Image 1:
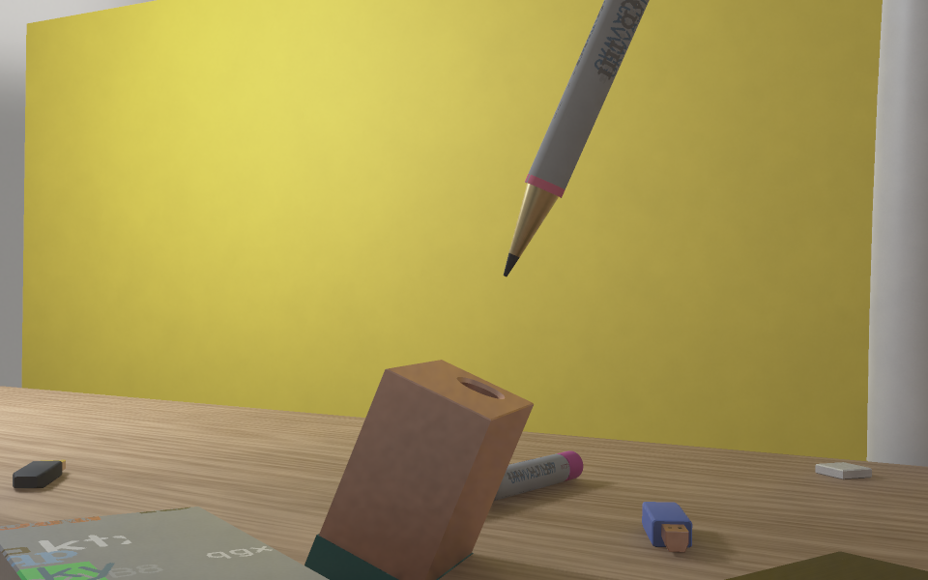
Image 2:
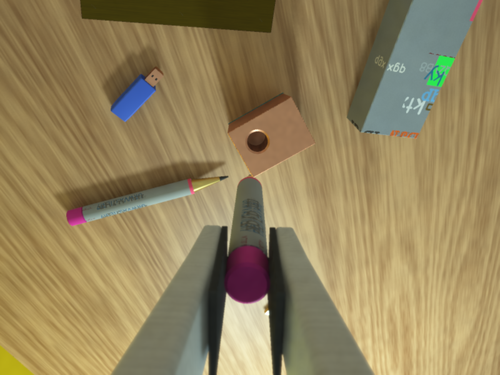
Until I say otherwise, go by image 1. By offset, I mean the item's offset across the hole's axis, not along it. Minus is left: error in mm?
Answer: -6.9 mm
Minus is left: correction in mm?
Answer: 6.9 mm
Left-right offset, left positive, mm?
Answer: 6.9 mm
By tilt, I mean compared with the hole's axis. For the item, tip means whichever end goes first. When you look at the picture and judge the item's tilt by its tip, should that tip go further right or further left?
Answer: The tip should go further right.
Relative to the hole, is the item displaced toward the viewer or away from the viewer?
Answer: Away from the viewer
